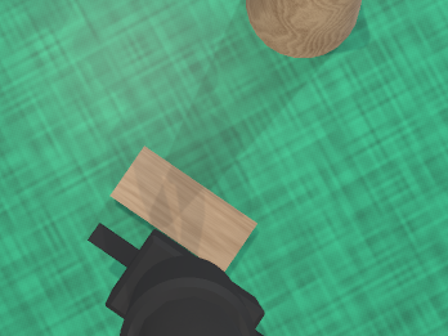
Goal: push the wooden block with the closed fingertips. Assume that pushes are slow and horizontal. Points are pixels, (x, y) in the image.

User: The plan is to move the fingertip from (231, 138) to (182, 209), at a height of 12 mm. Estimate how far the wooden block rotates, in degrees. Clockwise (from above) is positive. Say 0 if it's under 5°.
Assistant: 0
